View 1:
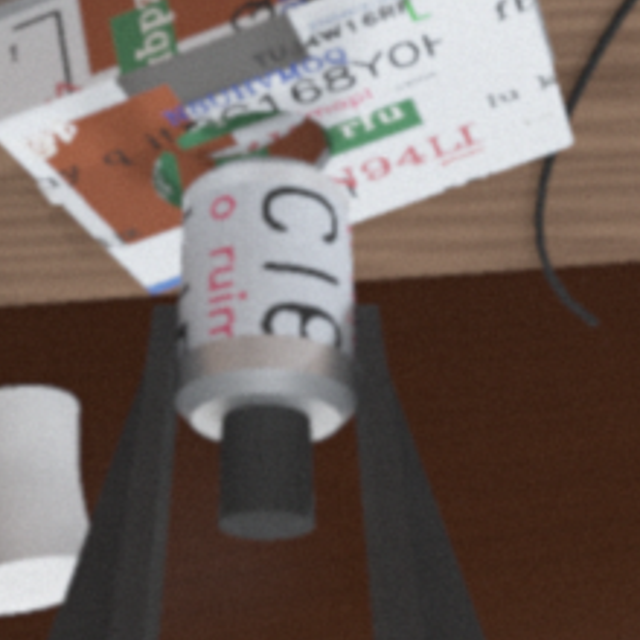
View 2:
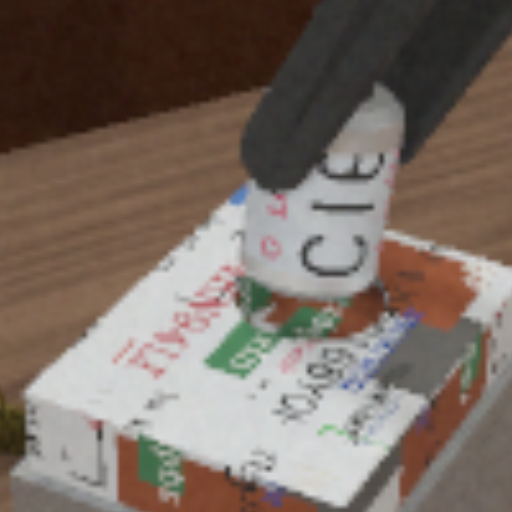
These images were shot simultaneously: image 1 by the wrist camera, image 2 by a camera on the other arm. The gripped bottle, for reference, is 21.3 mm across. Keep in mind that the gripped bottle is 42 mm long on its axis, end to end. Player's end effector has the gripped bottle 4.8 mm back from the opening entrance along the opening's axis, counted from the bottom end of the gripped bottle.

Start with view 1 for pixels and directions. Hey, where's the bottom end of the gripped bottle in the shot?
(265, 191)
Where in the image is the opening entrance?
(243, 164)
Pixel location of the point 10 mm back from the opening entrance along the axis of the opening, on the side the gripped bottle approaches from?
(259, 229)
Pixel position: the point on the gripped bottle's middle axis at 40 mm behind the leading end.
(266, 502)
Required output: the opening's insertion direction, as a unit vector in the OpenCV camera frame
[-0.20, -0.78, 0.59]
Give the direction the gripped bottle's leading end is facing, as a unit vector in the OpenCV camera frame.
[0.01, -0.81, 0.58]
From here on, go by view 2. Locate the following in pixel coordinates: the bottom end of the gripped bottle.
(304, 275)
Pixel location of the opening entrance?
(311, 295)
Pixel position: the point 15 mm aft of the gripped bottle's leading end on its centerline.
(320, 186)
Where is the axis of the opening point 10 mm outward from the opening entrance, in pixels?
(312, 242)
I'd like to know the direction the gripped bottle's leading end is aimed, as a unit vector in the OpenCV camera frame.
[-0.14, 0.85, 0.51]
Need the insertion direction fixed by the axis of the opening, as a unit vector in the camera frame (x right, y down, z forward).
[0.01, 0.77, 0.64]
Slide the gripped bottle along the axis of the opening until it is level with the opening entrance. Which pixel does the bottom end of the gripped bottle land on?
(303, 301)
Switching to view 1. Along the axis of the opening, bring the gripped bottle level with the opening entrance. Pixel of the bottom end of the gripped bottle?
(257, 160)
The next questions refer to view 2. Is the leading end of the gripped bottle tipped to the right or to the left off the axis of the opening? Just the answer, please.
Left
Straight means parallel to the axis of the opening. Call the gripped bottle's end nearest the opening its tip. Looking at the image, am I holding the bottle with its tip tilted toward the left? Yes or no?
Yes
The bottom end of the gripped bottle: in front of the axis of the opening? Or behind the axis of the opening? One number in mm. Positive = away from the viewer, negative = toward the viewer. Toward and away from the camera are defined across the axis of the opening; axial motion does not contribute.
-1.6
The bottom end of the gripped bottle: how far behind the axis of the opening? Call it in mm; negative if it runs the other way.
-1.6
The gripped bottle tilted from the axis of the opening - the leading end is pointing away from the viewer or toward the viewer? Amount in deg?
Toward, 10°
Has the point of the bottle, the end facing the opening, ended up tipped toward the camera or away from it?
Toward the camera
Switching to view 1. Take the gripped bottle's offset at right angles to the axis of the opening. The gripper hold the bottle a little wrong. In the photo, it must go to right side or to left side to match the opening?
Left side
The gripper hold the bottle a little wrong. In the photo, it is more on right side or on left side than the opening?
Right side
